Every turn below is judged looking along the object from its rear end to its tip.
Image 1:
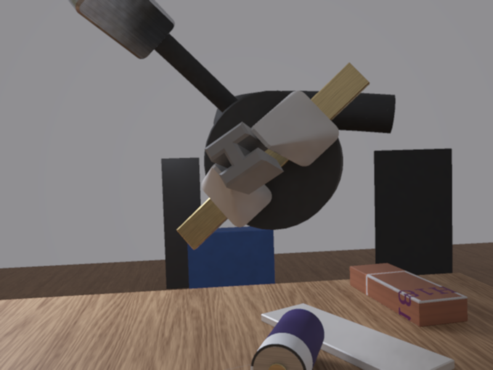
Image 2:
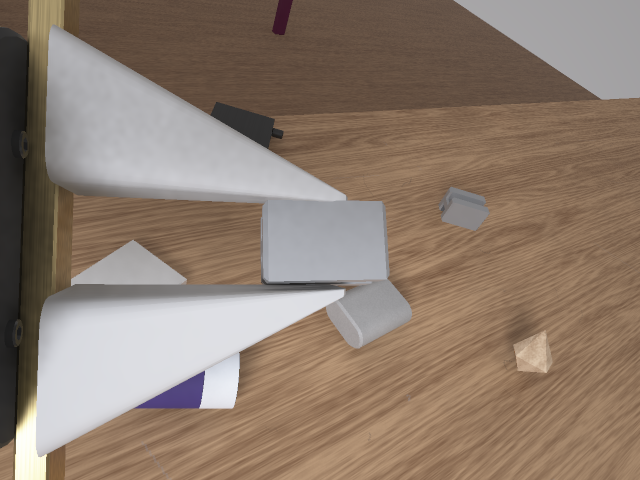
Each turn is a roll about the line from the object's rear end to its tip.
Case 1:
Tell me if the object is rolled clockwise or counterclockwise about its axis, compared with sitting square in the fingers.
Counterclockwise
